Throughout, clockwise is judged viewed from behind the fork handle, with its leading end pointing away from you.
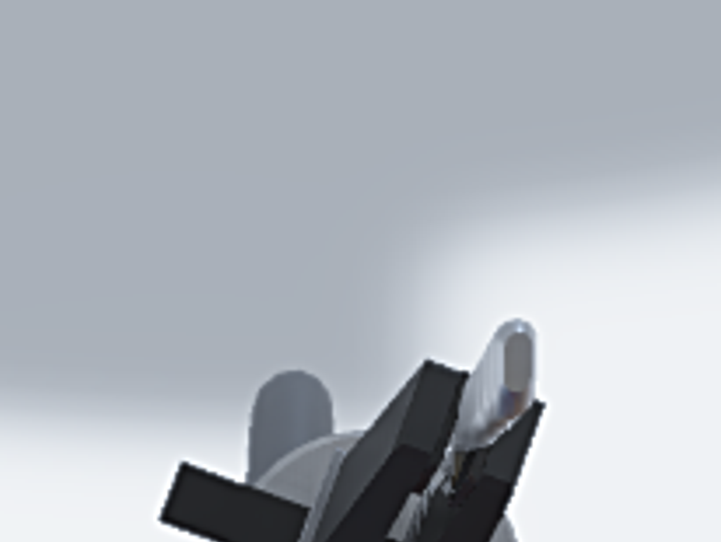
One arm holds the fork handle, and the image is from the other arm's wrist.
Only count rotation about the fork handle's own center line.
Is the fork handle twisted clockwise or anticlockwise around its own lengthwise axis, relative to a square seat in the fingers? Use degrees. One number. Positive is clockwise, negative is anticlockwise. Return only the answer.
21
